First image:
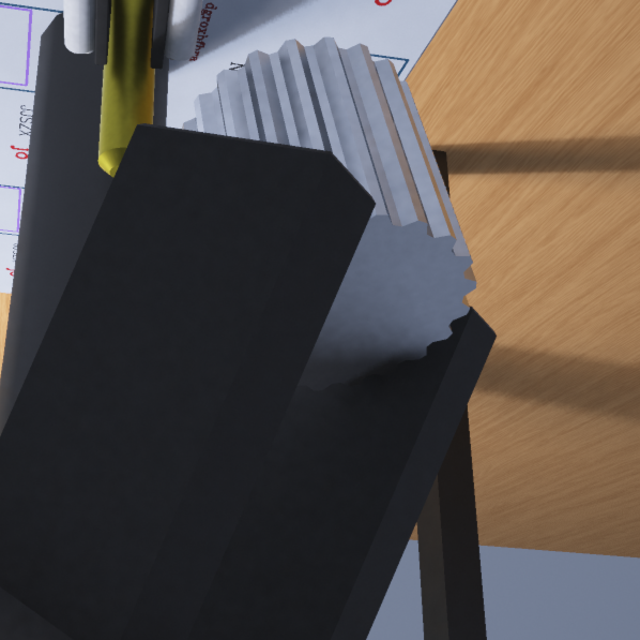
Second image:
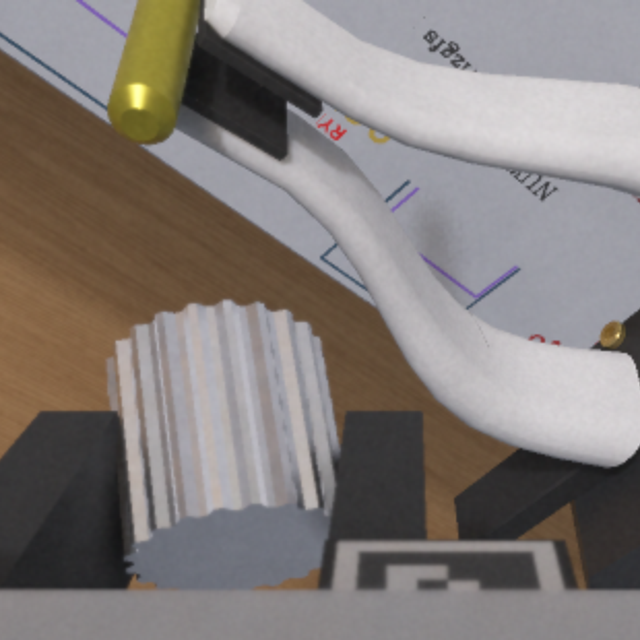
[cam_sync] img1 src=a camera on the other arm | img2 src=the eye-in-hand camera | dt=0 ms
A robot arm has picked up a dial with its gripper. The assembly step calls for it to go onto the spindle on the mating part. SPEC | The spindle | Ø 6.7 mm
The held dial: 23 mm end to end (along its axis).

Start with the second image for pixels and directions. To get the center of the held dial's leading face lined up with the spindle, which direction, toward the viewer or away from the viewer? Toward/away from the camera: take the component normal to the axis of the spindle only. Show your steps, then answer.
The second image: leading end at (216, 362), spindle at (139, 124)
The first image: leading end at (294, 139), spindle at (124, 172)
Let g be the gap along the axis, d the offset away from the second image's camera, and s the offset to the right in the second image
s ≈ 12.0 mm
In the second image it looks 21.6 mm out along the axis: 0.58 g + 0.81 d - 0.07 s = 21.6
In the first image it looks -4.1 mm out along the axis: 0.86 g - 0.18 d - 0.48 s = -4.1
Solving: g = 6.7 mm, d = 22.9 mm
So: Toward
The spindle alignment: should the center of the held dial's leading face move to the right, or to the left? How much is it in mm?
12.0 mm left
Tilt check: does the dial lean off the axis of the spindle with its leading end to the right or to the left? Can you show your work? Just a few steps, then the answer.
Leading end at (216, 362)
20 mm back along its center line: (238, 526)
If it were straight, that would be at (194, 504)
The difference has a component of 49.5 px to the right
At about 9.92 px/mm, that's 49.5 / 9.92 = 5.0 mm
Its rear end leans asin(5.0 / 20) = 14° that way, so its leading end points to the left
So: Left
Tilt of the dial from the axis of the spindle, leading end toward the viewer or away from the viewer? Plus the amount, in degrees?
11° toward
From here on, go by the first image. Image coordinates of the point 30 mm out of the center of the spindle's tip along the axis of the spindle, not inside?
(112, 404)
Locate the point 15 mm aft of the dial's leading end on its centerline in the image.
(320, 247)
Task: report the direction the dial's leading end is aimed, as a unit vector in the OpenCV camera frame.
[-0.05, -0.82, 0.58]
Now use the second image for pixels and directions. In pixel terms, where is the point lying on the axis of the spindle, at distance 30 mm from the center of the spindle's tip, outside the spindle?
(84, 341)
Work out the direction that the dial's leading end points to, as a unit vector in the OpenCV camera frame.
[-0.18, -0.90, 0.39]
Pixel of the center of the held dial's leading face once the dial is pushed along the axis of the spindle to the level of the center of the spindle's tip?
(222, 320)
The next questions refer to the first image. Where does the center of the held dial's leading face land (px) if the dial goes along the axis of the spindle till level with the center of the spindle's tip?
(293, 83)
